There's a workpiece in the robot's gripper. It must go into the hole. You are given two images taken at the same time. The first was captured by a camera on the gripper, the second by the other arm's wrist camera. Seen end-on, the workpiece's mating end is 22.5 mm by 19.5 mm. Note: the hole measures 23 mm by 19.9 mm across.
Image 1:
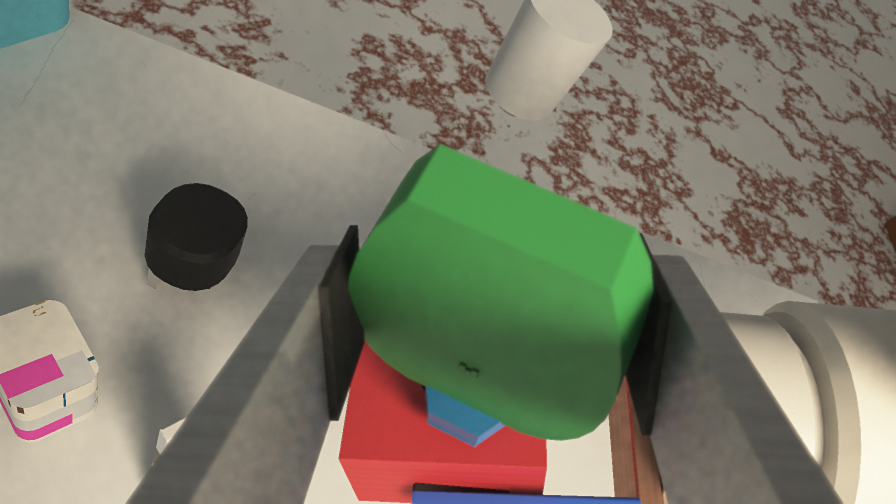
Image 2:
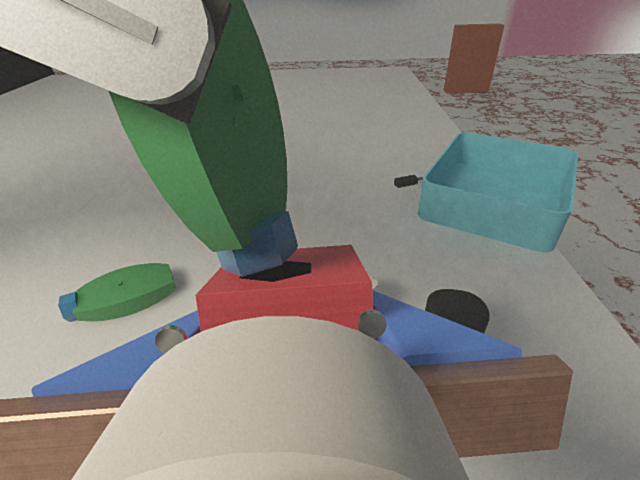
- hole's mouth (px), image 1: (471, 386)
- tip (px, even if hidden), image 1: (469, 396)
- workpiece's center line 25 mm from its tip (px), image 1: (479, 361)
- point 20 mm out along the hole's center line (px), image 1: (468, 342)
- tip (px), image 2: (261, 259)
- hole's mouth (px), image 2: (276, 270)
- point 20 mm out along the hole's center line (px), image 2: (270, 200)
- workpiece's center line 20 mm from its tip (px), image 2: (240, 192)
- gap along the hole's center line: 3.4 mm
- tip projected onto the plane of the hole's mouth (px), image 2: (262, 271)
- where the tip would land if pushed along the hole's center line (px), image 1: (469, 403)
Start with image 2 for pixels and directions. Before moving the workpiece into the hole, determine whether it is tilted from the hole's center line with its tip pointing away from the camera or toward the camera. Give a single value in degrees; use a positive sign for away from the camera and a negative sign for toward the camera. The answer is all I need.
5
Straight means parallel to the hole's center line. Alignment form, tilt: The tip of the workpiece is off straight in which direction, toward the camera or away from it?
The tip is off straight by 5° away from the camera.
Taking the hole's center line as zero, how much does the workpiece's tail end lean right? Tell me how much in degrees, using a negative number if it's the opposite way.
-11
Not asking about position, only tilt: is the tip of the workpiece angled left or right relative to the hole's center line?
right
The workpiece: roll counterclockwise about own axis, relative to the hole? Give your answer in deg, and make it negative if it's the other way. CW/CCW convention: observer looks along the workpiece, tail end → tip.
-22
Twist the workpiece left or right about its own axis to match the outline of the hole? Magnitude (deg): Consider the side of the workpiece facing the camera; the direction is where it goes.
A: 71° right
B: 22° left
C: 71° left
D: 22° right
D
